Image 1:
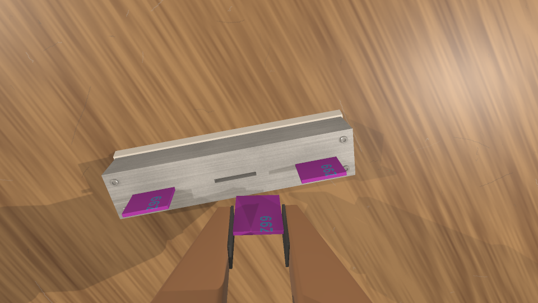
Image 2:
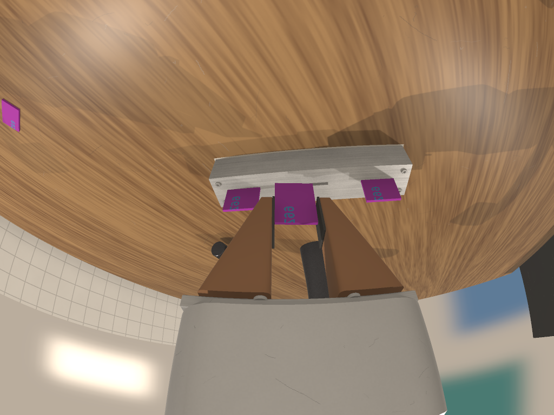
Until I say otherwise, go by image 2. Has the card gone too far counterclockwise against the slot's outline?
No

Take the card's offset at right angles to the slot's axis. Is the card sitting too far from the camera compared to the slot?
No

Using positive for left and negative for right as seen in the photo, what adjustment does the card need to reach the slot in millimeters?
-11.2 mm

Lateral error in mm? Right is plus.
-11.2 mm

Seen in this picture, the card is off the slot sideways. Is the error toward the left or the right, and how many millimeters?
Toward the left, 11.2 mm

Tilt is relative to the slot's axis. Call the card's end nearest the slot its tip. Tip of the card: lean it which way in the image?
Right

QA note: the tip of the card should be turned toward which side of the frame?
Right
